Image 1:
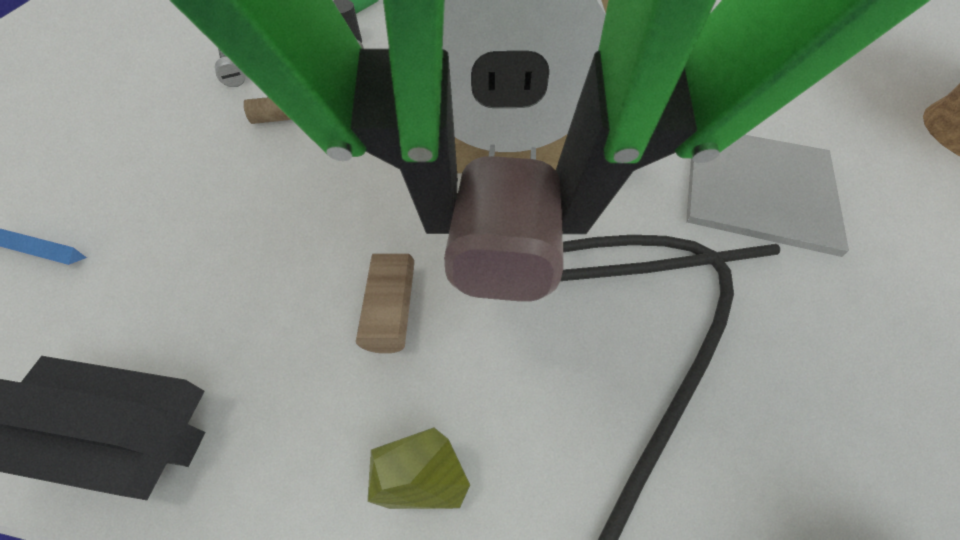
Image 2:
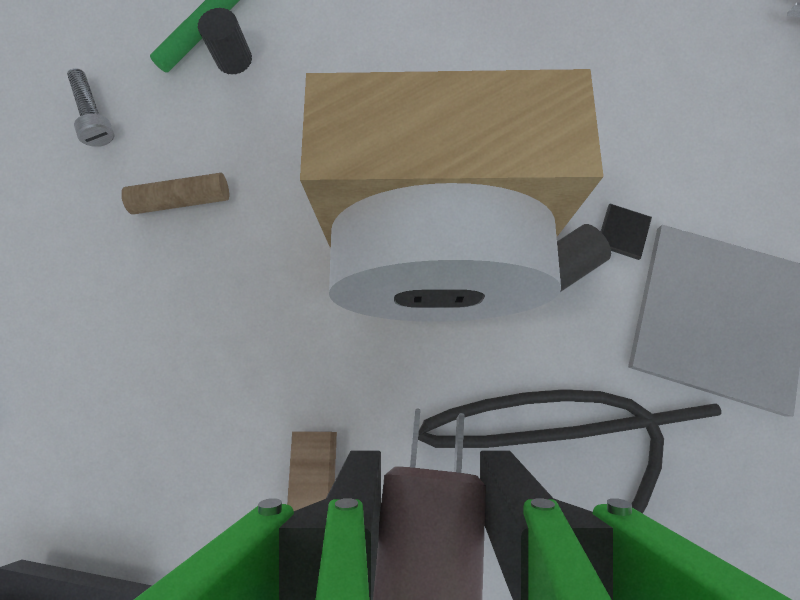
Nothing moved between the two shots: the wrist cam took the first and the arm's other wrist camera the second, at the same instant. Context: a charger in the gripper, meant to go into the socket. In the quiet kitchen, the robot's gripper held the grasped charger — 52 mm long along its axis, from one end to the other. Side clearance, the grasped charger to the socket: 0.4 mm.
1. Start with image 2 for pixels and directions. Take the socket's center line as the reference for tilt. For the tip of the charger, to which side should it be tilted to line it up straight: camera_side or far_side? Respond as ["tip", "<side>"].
["tip", "camera_side"]

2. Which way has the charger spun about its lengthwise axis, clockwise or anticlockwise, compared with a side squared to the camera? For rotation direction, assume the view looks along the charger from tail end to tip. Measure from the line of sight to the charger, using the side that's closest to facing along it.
clockwise

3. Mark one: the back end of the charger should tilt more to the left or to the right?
right

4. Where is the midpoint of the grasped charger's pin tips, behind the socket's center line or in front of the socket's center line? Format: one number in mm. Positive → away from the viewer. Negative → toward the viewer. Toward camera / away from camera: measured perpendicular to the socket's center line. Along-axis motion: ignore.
3.7

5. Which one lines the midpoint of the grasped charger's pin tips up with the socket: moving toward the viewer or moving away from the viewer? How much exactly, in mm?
toward, 3.7 mm

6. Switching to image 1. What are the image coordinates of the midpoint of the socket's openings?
[509, 81]

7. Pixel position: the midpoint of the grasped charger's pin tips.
[512, 153]

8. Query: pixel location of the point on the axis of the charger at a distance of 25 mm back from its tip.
[508, 203]

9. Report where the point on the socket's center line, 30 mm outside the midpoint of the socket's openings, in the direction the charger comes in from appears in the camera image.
[513, 137]

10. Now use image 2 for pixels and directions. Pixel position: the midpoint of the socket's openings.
[438, 299]

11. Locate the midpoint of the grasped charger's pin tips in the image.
[439, 412]

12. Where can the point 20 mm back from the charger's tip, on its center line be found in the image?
[433, 484]

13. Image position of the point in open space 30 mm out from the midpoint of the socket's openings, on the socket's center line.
[440, 399]

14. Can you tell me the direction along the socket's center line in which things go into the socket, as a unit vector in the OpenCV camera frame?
[0.00, -0.97, 0.26]

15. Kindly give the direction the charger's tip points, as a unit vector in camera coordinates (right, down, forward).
[0.10, -0.91, 0.39]

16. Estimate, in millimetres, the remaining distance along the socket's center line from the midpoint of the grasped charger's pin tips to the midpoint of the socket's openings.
33.5 mm

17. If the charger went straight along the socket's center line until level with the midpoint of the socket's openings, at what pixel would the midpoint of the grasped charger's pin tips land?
[436, 302]

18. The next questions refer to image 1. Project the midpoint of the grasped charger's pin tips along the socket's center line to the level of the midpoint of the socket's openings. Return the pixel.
[508, 90]

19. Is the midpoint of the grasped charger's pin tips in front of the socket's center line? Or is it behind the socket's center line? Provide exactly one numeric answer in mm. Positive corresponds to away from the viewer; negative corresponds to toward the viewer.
3.6

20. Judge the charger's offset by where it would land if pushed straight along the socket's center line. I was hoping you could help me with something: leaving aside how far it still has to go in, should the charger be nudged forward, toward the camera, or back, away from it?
forward

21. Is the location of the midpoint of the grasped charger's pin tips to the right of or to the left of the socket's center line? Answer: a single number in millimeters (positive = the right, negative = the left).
-0.8
